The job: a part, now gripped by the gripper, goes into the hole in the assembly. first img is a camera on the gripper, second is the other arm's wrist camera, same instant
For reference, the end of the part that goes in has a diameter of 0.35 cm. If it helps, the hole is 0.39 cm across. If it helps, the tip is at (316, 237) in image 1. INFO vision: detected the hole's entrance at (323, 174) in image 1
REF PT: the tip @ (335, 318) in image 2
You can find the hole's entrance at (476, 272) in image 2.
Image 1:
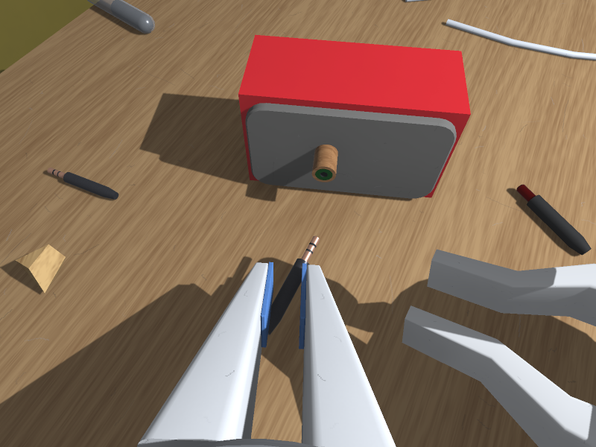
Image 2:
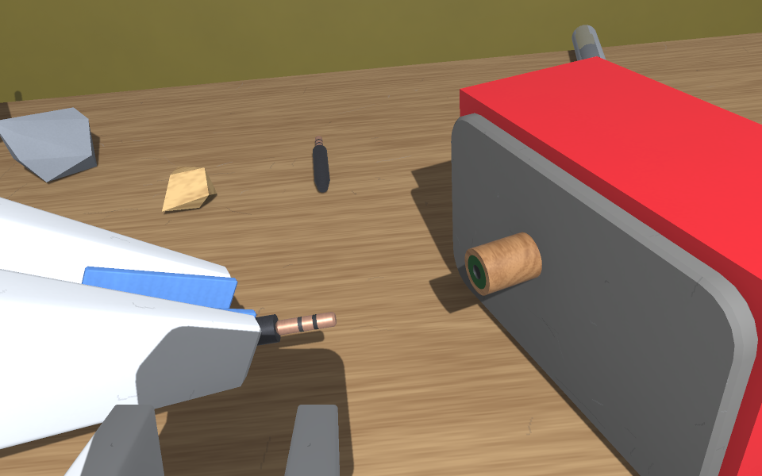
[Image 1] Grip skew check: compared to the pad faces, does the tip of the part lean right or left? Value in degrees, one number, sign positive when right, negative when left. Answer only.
25
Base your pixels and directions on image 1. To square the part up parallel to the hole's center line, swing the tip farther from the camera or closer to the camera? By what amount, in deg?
farther, 6°
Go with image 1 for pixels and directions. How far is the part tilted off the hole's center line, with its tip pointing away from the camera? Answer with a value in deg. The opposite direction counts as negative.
-6
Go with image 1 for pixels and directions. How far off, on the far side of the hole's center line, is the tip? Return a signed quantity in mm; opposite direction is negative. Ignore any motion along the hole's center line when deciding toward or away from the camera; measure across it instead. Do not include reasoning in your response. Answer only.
0.0
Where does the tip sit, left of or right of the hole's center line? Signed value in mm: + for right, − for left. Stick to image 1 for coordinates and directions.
-0.1
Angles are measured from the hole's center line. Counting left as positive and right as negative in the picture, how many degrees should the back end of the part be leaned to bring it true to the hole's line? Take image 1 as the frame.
-20°
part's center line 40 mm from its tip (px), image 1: (275, 313)
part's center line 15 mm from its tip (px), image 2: (272, 328)
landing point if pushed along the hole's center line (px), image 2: (476, 271)
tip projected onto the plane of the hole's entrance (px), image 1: (323, 174)
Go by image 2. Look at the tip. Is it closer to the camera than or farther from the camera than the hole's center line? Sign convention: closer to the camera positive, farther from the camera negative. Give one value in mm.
-0.1
